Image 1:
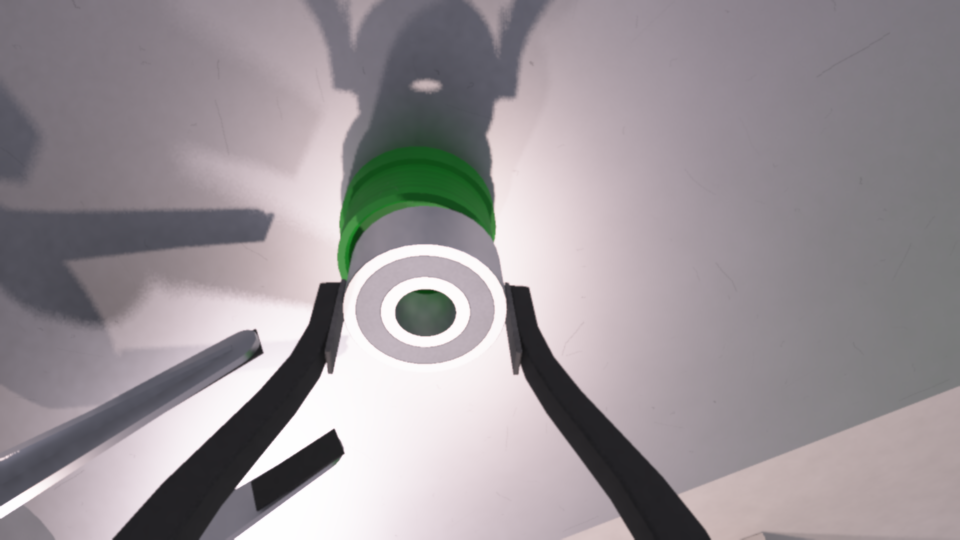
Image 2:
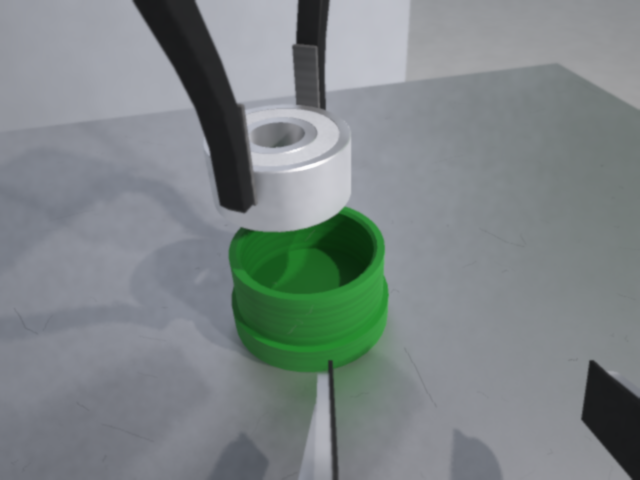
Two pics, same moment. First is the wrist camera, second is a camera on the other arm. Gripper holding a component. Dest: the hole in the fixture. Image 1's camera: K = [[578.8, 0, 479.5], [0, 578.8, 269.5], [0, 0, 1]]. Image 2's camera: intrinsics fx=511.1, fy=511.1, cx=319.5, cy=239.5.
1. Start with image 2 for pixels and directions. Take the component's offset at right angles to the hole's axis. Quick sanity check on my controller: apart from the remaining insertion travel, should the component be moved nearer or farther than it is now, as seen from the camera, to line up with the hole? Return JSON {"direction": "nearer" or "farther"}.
{"direction": "nearer"}

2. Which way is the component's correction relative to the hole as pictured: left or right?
Right
